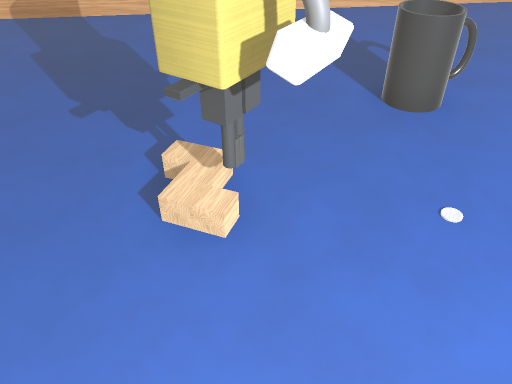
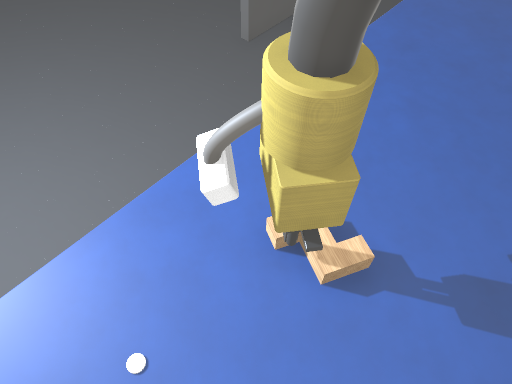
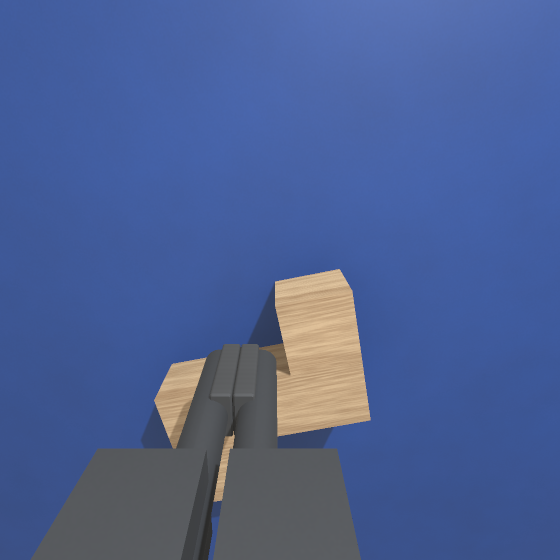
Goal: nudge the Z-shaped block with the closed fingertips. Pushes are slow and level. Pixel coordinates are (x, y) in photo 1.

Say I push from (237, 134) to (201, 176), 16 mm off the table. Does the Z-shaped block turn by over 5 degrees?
No.
